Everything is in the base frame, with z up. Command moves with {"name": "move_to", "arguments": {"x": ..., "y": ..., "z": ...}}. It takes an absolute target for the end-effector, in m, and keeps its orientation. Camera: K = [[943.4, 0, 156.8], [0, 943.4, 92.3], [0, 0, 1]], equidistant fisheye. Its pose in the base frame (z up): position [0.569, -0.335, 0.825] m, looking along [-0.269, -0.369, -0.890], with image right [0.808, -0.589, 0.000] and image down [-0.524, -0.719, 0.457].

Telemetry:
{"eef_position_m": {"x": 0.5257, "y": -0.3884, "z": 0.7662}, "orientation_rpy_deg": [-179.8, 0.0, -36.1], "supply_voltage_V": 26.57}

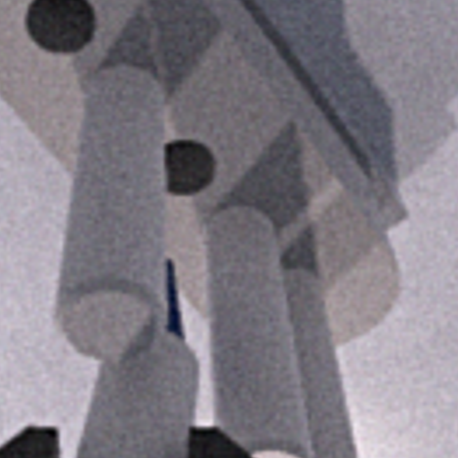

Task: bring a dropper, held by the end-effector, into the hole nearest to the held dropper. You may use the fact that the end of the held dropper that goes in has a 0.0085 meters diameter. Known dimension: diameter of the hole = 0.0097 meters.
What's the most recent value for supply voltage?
26.57 V
